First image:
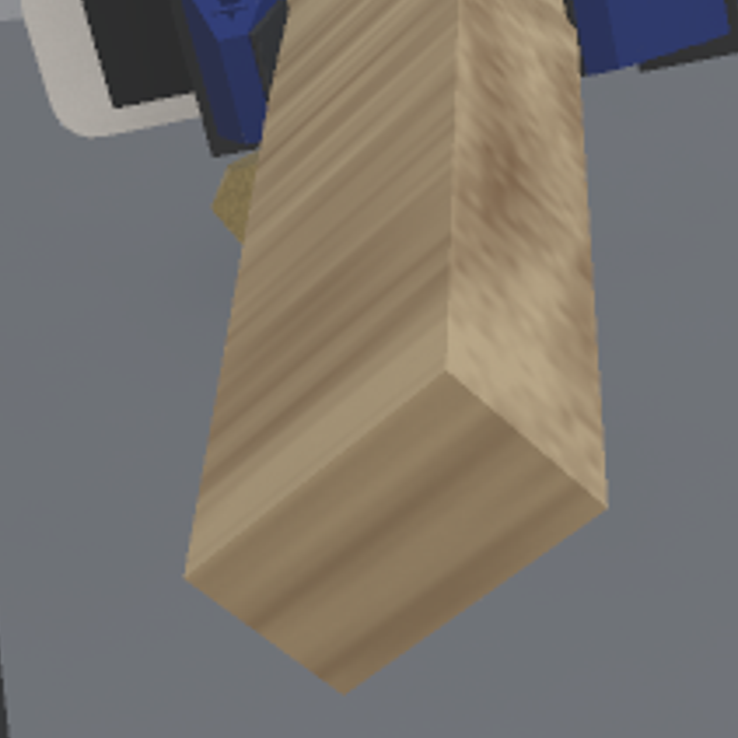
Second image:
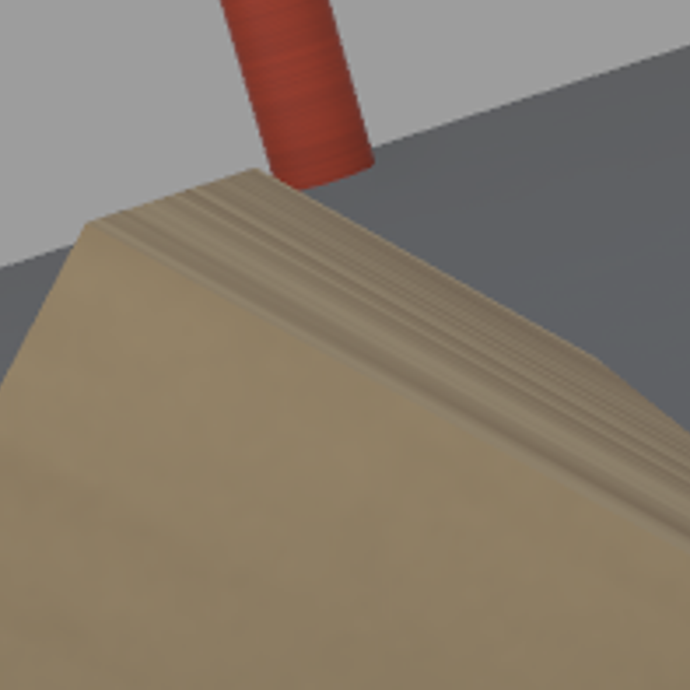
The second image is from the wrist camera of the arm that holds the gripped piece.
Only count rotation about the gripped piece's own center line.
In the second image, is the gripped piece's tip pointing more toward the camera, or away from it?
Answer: away
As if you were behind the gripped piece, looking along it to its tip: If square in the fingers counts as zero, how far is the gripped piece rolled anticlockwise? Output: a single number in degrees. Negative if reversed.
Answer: -30.4
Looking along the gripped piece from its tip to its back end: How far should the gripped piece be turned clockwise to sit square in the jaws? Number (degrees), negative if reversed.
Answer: 30.4
